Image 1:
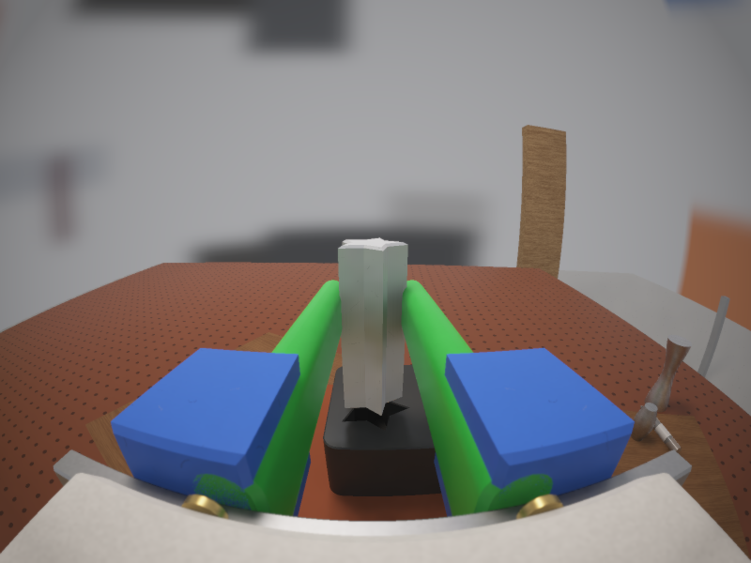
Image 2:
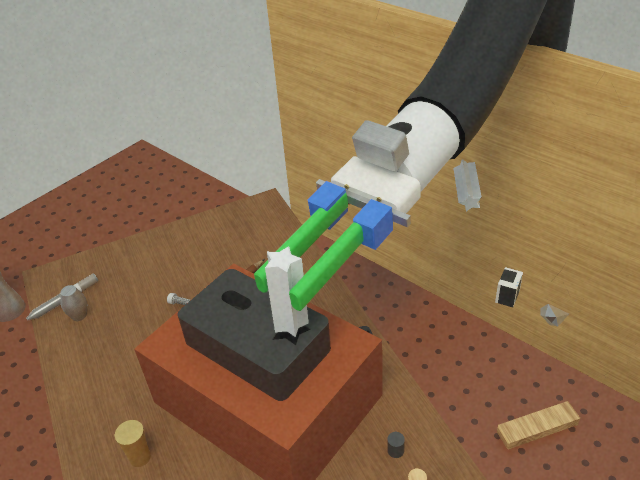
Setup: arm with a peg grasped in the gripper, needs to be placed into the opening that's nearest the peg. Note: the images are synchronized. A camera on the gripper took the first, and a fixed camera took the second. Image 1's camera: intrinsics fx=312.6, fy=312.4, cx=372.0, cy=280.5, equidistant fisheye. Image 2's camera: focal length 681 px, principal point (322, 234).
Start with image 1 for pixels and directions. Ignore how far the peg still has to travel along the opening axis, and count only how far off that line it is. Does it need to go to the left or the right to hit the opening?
right
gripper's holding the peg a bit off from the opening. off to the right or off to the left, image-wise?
to the left
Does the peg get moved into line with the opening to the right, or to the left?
right
